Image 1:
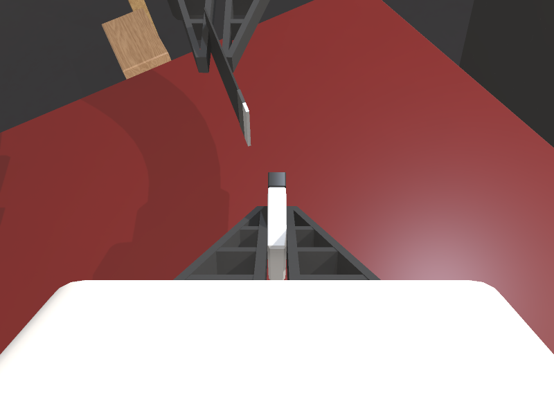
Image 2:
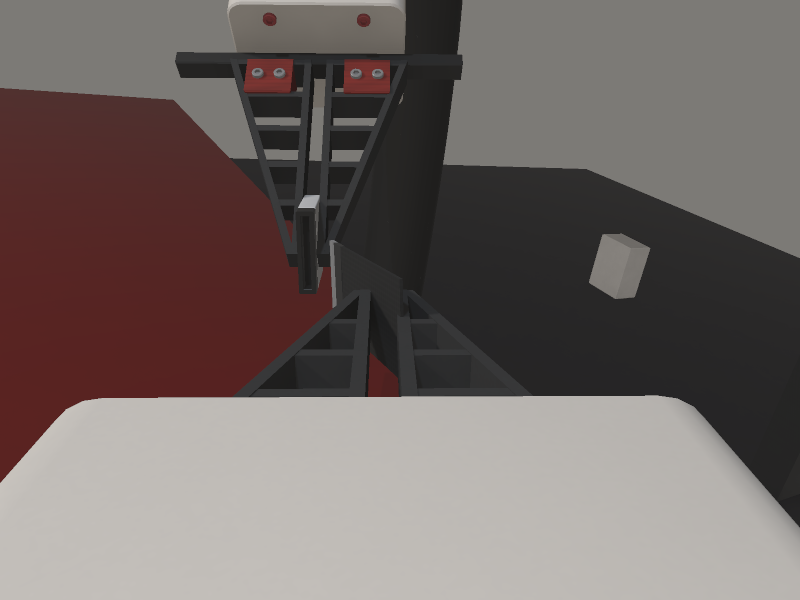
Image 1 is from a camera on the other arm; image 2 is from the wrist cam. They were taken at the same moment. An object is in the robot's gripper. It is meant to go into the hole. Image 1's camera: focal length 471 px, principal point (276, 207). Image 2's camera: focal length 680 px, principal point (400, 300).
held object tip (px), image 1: (248, 129)
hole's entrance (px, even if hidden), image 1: (277, 194)
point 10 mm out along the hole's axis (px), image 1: (277, 169)
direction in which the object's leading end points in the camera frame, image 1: [0.35, 0.86, -0.37]
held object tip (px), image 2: (333, 280)
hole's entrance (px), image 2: (306, 253)
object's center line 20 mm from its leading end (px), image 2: (356, 296)
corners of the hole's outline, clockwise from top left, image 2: (300, 216), (308, 216), (311, 289), (304, 289)
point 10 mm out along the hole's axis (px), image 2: (302, 263)
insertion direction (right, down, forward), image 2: [-0.02, -0.35, 0.94]
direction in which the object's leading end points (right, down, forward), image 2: [-0.37, -0.23, 0.90]
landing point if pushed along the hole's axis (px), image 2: (339, 252)
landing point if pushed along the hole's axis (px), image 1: (246, 193)

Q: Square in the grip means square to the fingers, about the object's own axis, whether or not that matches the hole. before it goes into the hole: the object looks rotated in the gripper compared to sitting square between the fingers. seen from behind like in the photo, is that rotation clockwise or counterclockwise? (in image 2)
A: counterclockwise

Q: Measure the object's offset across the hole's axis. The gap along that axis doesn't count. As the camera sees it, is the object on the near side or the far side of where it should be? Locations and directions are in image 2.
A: the near side

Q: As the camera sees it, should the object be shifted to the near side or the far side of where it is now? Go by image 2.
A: the far side

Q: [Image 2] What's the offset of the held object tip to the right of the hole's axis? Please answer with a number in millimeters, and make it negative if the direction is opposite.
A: 9.7

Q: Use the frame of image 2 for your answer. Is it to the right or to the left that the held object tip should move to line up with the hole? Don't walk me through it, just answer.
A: left

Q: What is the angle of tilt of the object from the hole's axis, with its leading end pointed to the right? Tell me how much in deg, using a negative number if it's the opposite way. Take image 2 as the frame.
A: -18

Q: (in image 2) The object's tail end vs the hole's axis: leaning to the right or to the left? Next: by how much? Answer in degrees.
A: 18° right

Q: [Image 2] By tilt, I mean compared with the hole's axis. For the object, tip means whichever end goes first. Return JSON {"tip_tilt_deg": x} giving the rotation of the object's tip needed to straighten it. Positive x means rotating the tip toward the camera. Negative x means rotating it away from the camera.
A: {"tip_tilt_deg": 12}

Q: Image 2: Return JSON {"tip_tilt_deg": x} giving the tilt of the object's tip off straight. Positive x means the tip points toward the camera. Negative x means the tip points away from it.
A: {"tip_tilt_deg": -12}

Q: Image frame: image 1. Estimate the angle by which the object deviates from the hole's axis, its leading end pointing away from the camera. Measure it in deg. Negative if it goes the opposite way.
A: 5

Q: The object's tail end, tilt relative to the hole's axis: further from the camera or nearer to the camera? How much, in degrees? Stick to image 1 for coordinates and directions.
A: 5° nearer
